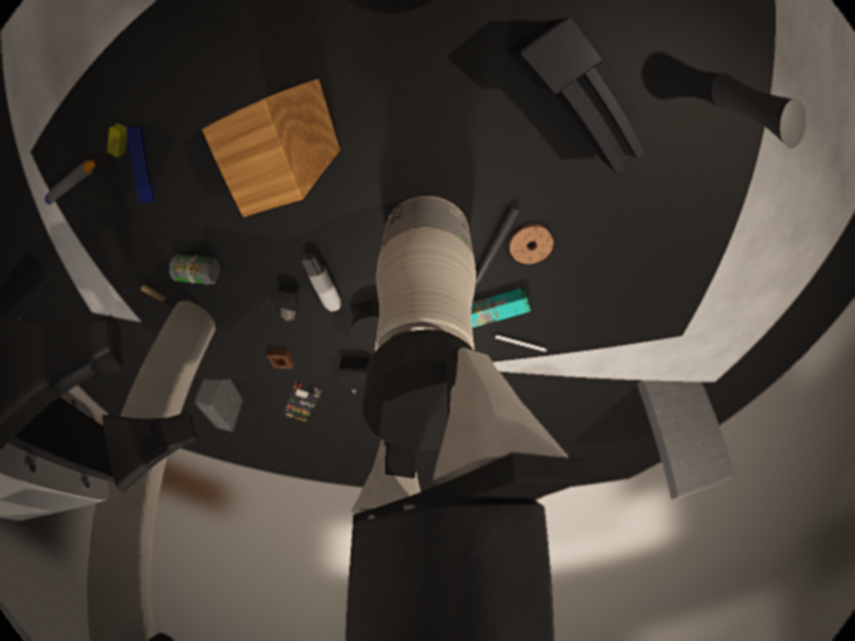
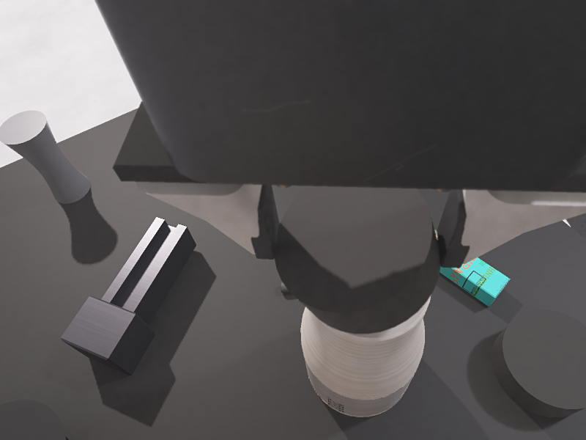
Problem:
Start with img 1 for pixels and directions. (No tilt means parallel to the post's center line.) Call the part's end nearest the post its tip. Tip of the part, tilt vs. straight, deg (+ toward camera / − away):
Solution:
-17°

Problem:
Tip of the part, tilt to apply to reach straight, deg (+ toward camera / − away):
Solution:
17°

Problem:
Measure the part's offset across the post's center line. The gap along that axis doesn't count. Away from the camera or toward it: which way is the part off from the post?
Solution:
toward

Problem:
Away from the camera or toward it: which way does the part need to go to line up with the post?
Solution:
away

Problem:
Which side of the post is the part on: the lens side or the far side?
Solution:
the lens side

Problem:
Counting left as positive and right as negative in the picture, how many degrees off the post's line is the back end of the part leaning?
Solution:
-4°
